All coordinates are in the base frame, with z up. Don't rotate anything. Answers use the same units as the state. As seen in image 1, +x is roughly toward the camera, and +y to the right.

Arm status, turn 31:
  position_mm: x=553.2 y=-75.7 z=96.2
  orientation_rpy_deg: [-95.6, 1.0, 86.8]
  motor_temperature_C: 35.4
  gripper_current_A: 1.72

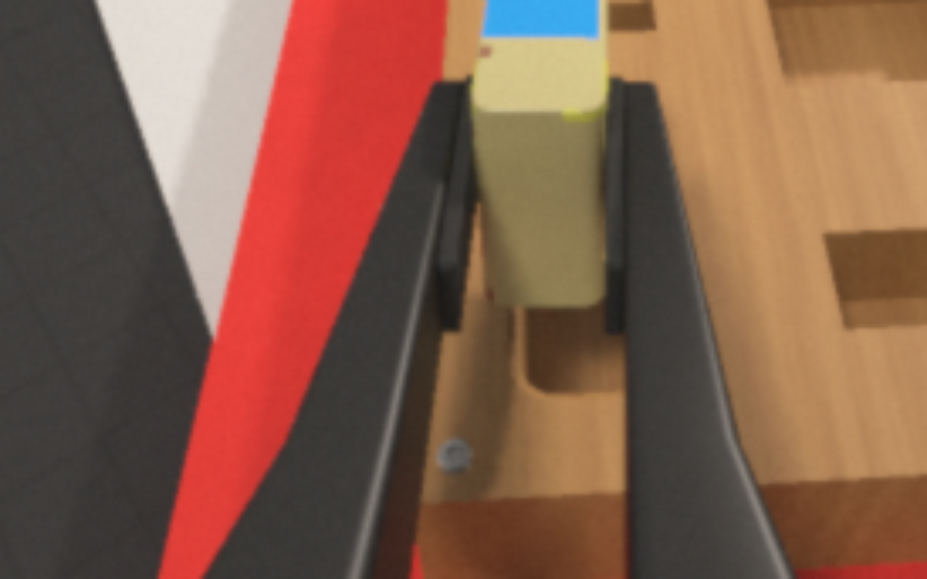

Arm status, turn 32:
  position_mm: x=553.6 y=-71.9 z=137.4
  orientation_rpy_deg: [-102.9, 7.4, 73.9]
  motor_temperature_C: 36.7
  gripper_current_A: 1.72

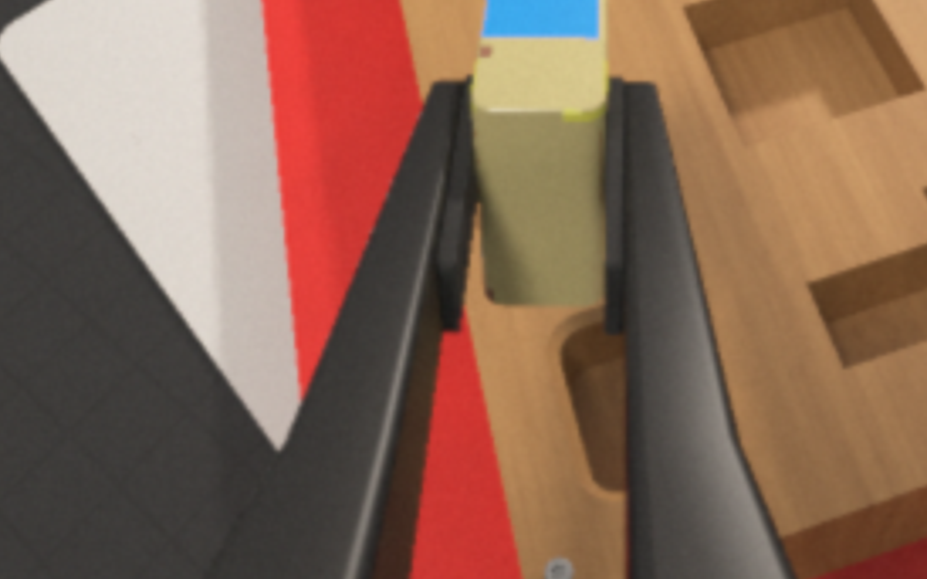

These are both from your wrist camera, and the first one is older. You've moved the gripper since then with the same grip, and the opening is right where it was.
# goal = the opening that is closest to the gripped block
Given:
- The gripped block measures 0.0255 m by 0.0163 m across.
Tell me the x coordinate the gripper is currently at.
553.6 mm
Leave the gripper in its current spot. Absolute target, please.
x=553.6 y=-71.9 z=137.4
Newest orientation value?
[-102.9, 7.4, 73.9]
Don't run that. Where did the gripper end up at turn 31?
x=553.2 y=-75.7 z=96.2
